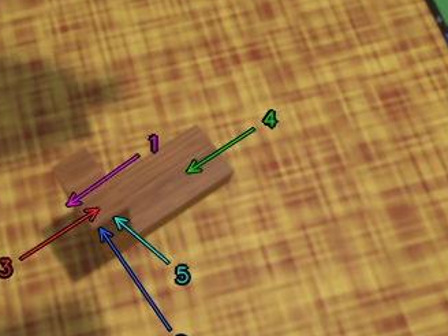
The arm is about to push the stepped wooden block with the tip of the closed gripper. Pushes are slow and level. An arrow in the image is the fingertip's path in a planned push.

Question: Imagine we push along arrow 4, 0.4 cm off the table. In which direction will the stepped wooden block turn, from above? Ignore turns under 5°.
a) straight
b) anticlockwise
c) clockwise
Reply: a
